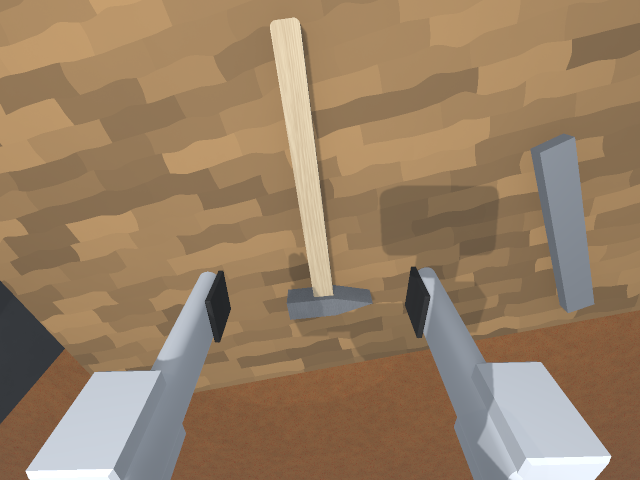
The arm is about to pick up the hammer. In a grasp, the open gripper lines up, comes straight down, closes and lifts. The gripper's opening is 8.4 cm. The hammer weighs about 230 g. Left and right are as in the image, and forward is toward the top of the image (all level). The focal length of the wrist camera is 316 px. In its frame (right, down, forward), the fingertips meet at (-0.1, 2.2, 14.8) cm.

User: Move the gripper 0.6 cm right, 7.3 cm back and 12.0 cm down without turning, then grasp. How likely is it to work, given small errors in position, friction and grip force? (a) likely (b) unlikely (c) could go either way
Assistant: a

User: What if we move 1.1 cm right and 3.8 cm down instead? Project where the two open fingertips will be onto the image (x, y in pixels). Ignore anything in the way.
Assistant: (263, 247) and (410, 245)

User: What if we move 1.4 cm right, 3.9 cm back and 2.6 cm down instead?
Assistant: (271, 312) and (410, 309)
